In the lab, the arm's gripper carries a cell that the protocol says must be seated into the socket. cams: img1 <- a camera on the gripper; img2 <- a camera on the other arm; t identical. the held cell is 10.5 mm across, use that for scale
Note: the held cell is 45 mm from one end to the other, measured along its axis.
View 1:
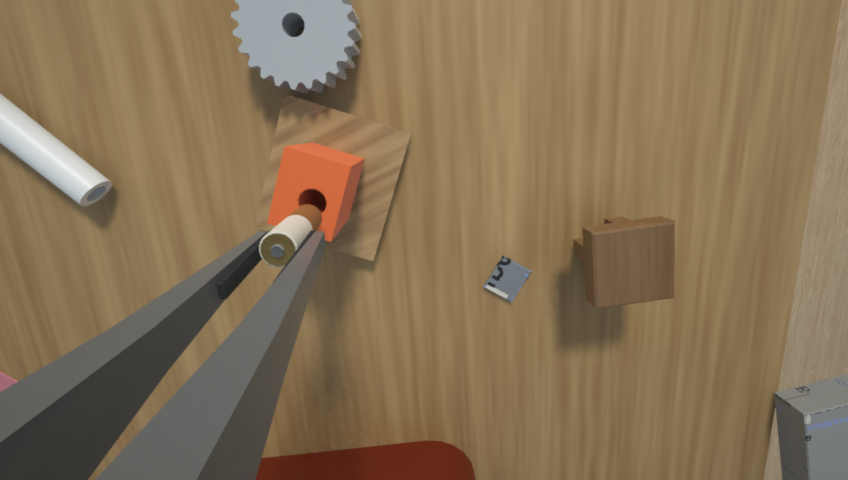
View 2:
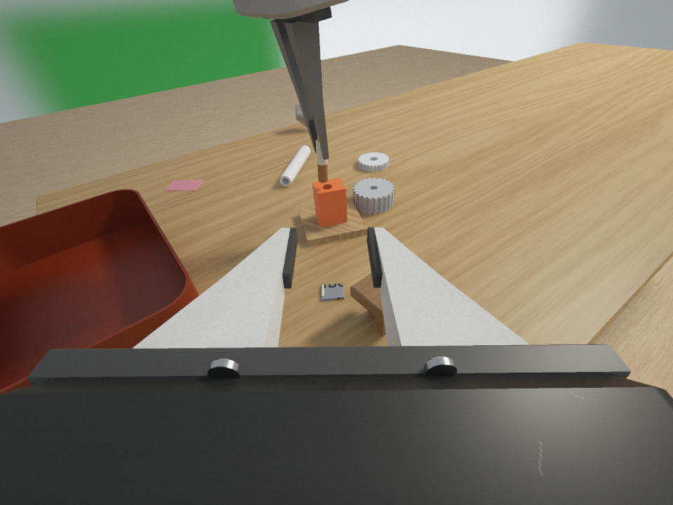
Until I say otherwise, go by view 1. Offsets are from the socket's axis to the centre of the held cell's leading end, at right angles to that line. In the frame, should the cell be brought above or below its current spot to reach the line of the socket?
Above
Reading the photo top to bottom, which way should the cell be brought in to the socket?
Toward the top
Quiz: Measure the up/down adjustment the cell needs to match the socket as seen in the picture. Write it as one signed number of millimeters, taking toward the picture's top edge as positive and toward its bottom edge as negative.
+4 mm
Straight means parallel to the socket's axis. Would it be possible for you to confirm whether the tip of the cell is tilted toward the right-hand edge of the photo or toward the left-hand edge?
It is tilted toward the left-hand edge.
